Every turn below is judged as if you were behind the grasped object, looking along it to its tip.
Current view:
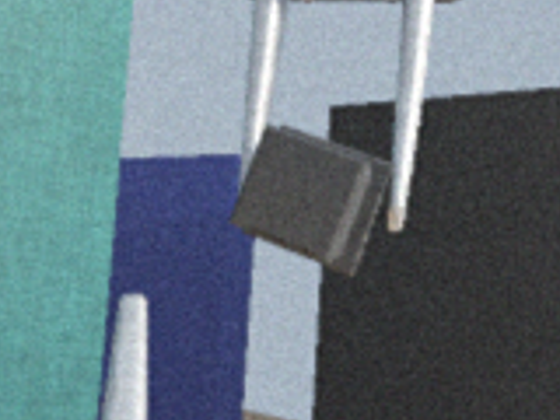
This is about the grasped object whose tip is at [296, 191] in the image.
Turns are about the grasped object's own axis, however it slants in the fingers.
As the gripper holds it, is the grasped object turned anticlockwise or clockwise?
Anticlockwise
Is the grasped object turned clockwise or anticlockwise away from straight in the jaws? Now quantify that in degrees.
17° anticlockwise
